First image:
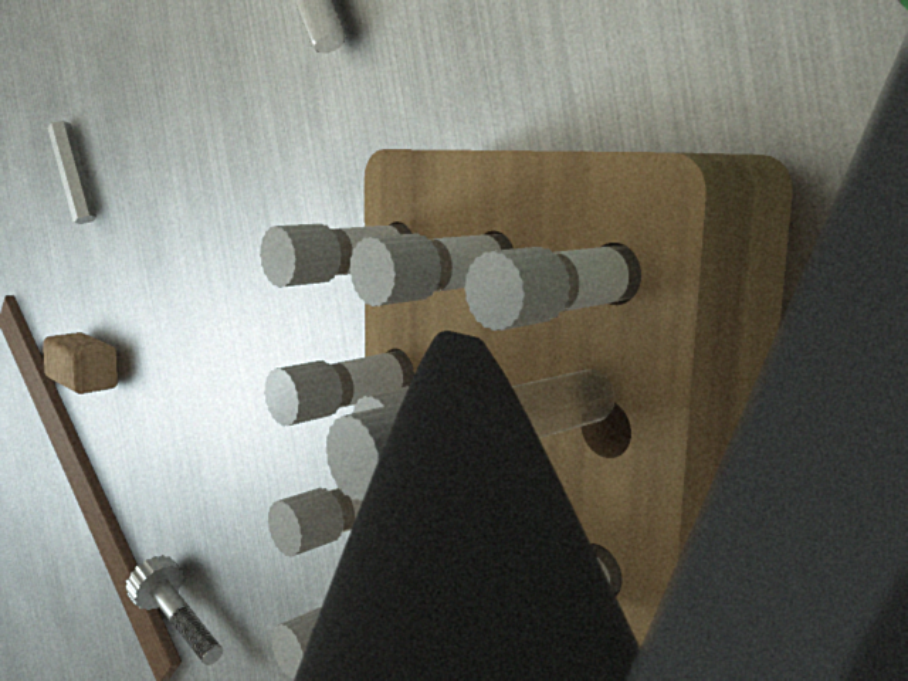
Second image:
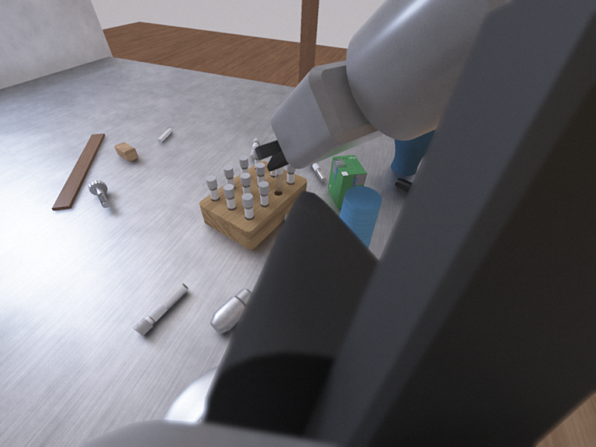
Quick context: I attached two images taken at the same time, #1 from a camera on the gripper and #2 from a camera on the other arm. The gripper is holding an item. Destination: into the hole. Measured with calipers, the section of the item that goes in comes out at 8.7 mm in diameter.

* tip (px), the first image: [595, 394]
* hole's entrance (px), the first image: [605, 428]
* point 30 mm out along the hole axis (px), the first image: [481, 471]
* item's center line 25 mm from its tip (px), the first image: [491, 421]
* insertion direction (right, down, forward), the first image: [0.71, -0.14, 0.69]
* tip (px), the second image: [279, 190]
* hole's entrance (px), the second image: [278, 193]
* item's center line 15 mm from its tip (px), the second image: [279, 179]
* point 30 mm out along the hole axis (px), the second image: [278, 171]
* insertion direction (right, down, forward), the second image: [-0.04, 0.71, 0.71]
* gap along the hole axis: 0.2 mm
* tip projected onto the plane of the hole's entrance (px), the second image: [279, 190]
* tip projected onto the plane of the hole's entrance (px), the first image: [596, 394]
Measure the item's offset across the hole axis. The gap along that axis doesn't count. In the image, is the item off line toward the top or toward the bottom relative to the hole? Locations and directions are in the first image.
Toward the top
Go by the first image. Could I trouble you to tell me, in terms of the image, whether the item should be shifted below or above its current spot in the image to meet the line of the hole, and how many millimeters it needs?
Below, 5.8 mm
